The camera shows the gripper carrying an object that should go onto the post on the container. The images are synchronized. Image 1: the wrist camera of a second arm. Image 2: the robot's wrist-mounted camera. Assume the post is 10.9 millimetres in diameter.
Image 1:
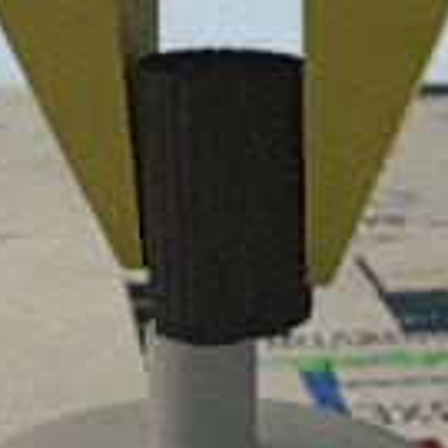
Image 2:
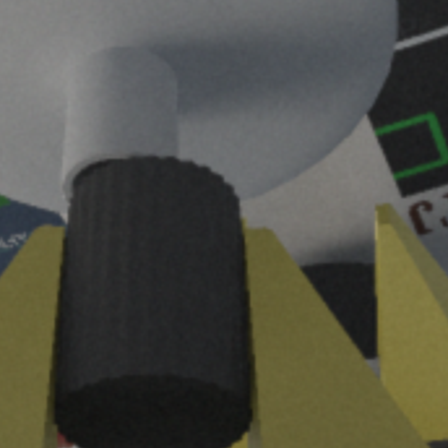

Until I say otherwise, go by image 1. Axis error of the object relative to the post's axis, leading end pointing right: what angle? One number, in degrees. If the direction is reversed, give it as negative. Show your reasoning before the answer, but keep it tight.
Leading end at (231, 310)
20 mm back along its center line: (227, 91)
If it were straight, that would be at (228, 91)
The difference has a component of 0.5 px left
At about 11.37 px/mm, that's 0.5 / 11.37 = 0.0 mm
Its rear end leans asin(0.0 / 20) = 0° that way
Final answer: 0
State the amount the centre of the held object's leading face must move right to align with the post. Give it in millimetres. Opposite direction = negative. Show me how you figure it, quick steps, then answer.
Leading end at (231, 310), post at (200, 326)
Gap along the axis ≈ 2.1 mm
Pushed straight on, it lands at (231, 331)
Its miss has a component of 30.9 px right
Scale that way ≈ 10.29 px/mm
Offset = 30.9 / 10.29 = 3.0 mm
Final answer: -3.0
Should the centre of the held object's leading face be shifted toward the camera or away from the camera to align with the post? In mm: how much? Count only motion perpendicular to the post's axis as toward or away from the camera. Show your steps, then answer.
Image 1: leading end at (231, 310), post at (200, 326)
Image 2: leading end at (154, 211), post at (119, 190)
Let g be the gap along the axis, d the offset away from image 1's camera, and s the offset to the right in image 1
s ≈ 3.0 mm
In image 1 it looks 1.6 mm out along the axis: 0.94 g + 0.34 d = 1.6
In image 2 it looks 1.9 mm out along the axis: 0.76 g - 0.62 d - 0.19 s = 1.9
Solving: g = 2.2 mm, d = -1.3 mm
Final answer: 1.3 mm away
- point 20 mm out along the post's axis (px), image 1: (194, 112)
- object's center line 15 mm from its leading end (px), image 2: (153, 347)
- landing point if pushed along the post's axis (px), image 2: (154, 193)
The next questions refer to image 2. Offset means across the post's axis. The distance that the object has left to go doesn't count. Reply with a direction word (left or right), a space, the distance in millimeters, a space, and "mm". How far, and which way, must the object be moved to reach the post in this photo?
left 3.2 mm
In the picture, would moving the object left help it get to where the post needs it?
Yes
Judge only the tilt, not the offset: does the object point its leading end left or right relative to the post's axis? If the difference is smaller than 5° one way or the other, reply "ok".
ok
